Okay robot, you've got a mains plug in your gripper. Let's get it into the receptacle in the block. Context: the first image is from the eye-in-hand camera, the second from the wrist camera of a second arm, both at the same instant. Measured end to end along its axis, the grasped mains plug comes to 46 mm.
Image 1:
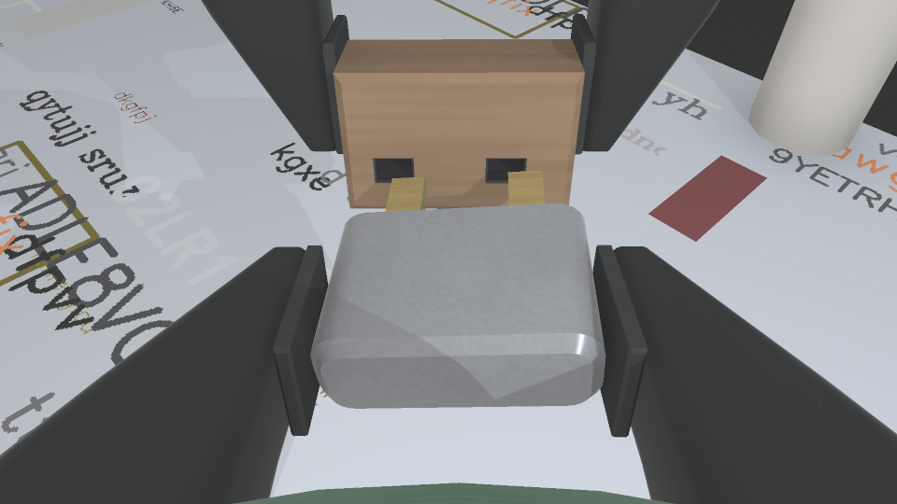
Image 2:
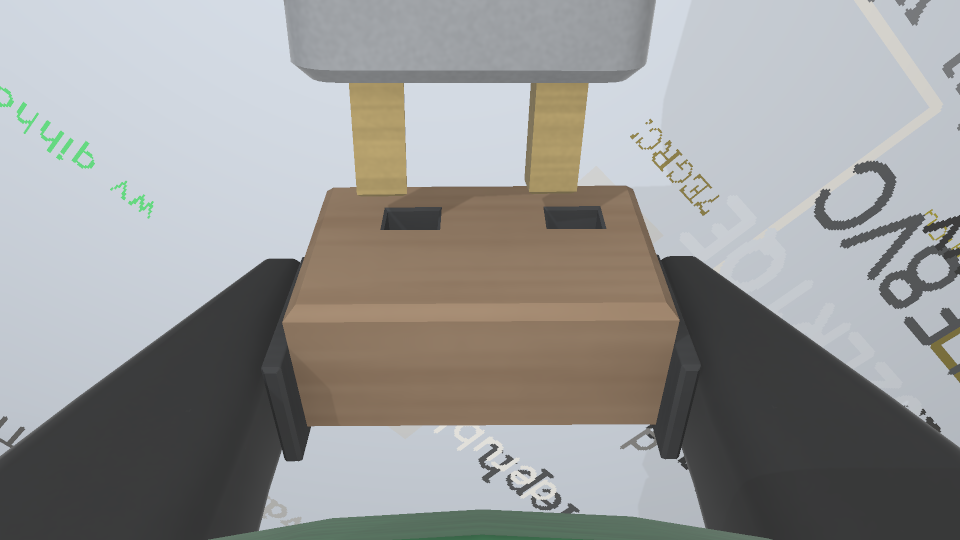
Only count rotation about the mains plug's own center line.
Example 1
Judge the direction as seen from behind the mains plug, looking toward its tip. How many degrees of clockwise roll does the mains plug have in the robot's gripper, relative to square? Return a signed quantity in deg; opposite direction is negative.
-5

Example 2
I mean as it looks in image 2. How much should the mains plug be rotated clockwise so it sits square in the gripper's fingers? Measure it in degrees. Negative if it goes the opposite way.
+5

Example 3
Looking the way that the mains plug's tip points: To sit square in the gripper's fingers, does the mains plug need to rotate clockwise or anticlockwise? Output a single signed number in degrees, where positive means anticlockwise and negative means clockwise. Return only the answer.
-5
